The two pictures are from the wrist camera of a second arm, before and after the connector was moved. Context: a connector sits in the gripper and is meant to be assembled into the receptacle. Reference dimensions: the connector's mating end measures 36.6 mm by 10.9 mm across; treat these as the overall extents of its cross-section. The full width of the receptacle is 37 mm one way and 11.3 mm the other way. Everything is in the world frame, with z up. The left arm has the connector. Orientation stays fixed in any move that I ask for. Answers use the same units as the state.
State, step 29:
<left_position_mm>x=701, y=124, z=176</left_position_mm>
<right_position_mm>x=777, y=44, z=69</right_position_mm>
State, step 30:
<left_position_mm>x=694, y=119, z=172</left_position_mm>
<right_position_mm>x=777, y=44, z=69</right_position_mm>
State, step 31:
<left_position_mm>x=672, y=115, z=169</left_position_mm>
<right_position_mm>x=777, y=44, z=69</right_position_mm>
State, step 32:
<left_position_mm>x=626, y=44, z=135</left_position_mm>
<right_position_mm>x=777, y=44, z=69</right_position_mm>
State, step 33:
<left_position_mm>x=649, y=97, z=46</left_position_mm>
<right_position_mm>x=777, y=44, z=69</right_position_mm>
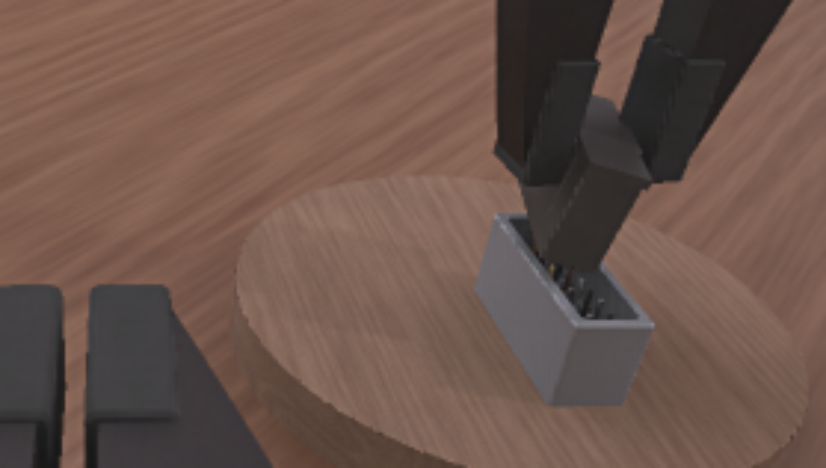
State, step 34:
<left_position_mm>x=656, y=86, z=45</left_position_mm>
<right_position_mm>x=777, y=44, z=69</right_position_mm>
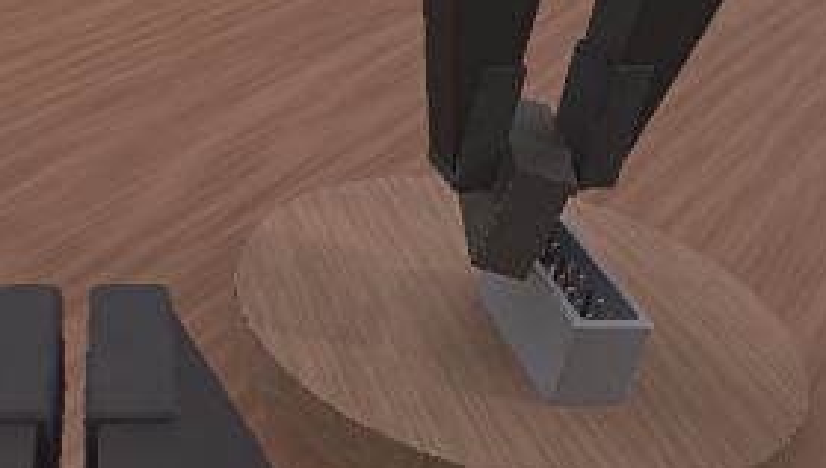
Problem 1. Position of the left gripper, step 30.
x=694, y=119, z=172
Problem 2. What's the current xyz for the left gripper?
x=656, y=86, z=45
